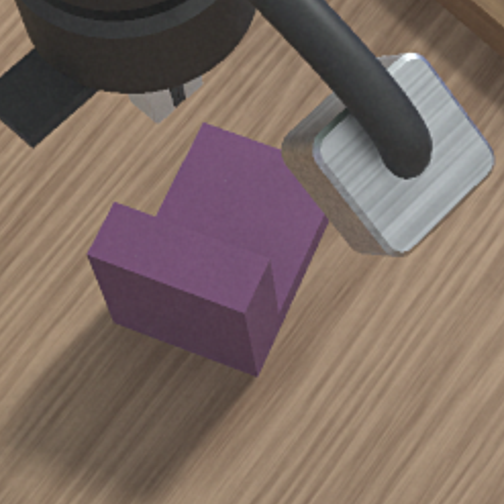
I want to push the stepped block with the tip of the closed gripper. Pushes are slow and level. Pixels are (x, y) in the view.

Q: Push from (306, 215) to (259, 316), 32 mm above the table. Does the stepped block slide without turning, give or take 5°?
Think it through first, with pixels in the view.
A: In the view, it goes mostly down.
The center of mass is at (209, 264). Projected to the push's height, it's at (206, 253).
The push's line passes right of the center of mass.
Pushing down, right of the center of mass, turns it clockwise.
Answer: No
